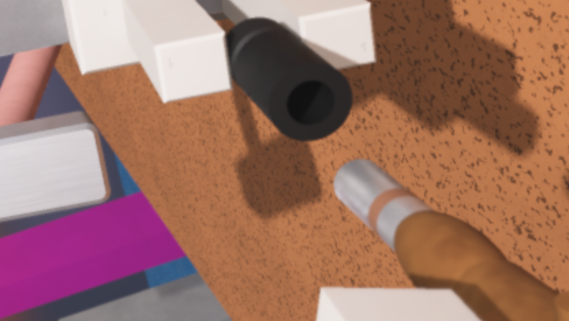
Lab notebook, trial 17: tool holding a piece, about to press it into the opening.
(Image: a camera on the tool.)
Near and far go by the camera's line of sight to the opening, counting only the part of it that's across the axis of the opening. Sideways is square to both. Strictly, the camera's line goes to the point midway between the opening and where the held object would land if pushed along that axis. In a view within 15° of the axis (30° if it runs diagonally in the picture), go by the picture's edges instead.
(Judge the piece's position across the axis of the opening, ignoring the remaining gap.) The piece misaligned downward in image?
Yes
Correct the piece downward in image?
No
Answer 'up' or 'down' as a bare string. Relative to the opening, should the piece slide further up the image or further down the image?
up
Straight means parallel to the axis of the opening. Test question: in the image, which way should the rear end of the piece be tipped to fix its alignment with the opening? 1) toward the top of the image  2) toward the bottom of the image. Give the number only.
2
